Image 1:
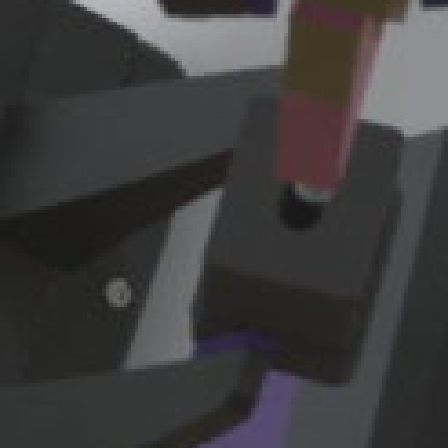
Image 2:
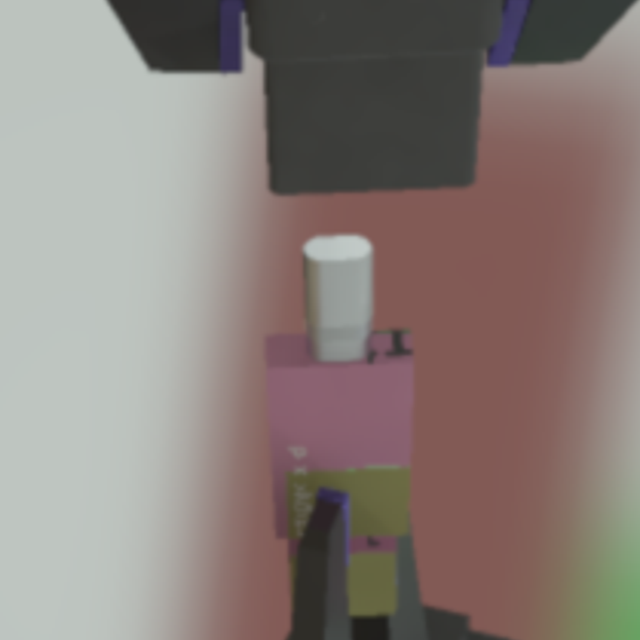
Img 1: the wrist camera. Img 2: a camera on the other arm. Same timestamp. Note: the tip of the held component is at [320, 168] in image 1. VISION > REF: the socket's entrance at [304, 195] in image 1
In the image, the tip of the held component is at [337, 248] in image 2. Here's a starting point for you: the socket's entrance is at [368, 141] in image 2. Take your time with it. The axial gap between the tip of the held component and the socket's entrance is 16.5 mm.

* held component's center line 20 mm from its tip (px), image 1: [332, 84]
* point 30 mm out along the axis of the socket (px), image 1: [318, 78]
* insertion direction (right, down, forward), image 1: [0.02, 0.21, 0.98]
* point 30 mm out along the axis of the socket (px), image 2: [366, 342]
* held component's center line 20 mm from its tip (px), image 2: [339, 370]
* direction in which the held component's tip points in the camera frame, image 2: [-0.08, -0.67, -0.74]
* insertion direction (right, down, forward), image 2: [-0.07, -0.67, -0.74]
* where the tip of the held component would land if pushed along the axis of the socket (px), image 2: [336, 133]
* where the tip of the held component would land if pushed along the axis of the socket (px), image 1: [312, 227]
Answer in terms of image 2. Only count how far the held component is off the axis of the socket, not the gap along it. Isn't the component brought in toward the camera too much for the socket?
No
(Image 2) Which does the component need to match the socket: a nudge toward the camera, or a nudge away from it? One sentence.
It needs a nudge toward the camera.
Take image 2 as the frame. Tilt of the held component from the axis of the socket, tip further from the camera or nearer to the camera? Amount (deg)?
0°
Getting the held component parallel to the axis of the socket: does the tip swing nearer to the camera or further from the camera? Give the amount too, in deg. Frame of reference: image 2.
0°
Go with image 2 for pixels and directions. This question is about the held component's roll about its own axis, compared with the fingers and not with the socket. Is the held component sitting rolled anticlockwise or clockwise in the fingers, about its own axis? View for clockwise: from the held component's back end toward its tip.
clockwise
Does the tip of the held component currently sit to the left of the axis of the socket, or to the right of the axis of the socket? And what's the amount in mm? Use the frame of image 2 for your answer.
3.5 mm left
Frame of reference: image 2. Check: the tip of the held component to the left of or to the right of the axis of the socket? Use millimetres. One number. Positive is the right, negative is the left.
-3.5
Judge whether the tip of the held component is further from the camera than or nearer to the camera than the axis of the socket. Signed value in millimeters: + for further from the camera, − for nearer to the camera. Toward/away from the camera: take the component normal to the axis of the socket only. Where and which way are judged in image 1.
-3.6
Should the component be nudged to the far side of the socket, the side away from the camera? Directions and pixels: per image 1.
Yes
